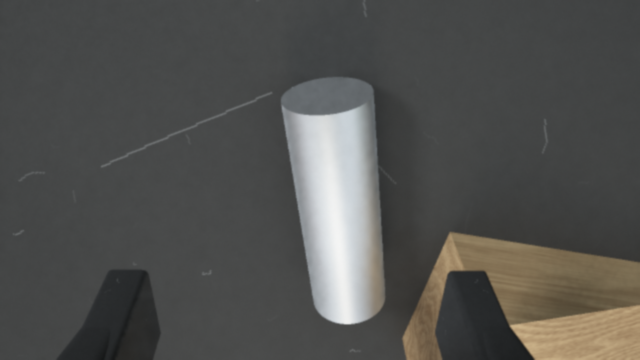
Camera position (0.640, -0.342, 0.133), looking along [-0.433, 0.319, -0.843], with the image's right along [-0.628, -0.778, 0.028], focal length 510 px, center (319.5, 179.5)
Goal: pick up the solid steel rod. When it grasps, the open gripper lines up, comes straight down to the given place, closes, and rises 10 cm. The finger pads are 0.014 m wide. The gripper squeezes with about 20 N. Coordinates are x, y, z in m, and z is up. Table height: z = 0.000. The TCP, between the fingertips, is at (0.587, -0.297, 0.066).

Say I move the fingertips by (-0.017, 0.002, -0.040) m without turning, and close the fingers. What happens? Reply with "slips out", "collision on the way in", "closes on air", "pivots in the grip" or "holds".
closes on air
